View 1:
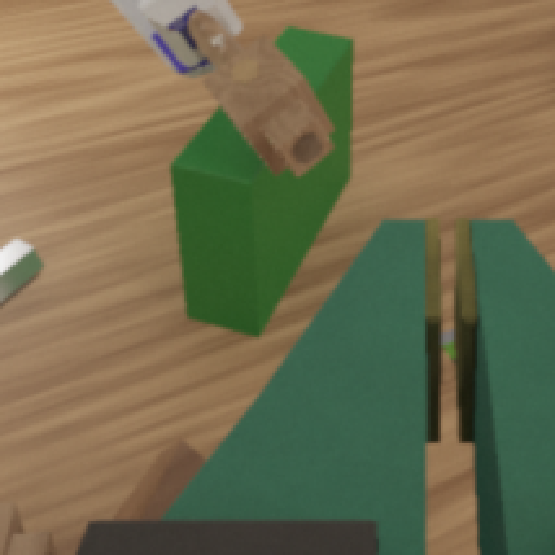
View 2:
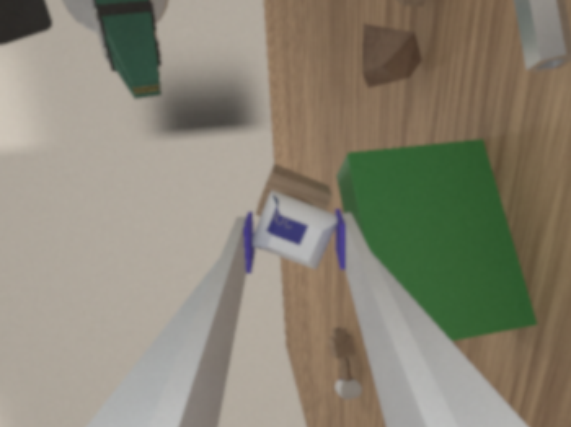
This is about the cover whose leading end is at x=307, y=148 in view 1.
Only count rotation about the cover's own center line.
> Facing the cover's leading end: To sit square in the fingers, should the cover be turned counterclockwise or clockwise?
clockwise
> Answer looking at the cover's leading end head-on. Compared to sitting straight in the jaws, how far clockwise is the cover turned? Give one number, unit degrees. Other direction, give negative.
-24
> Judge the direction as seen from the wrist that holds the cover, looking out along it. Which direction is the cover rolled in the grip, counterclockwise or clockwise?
clockwise
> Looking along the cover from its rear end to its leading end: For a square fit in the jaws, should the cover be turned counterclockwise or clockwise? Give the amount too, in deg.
counterclockwise, 24°
